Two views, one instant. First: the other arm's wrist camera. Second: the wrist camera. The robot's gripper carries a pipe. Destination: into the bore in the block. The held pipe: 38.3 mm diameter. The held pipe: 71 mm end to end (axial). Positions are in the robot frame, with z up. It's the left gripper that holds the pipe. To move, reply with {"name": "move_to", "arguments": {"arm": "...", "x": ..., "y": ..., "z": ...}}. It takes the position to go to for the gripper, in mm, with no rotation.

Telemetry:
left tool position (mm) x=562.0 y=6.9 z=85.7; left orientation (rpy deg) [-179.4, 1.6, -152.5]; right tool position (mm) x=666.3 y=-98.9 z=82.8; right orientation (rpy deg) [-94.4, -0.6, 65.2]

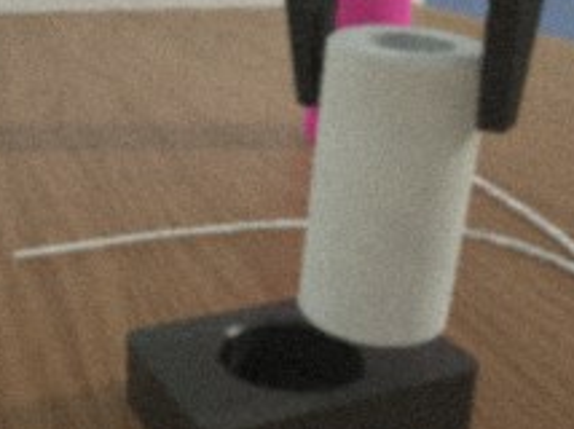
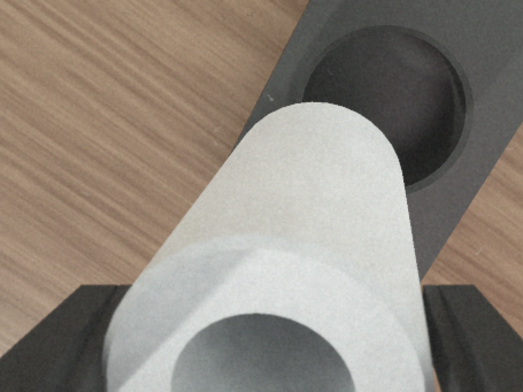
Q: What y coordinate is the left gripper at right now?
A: 6.9
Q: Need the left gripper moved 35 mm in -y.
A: {"name": "move_to", "arguments": {"arm": "left", "x": 562.0, "y": -28.1, "z": 85.7}}
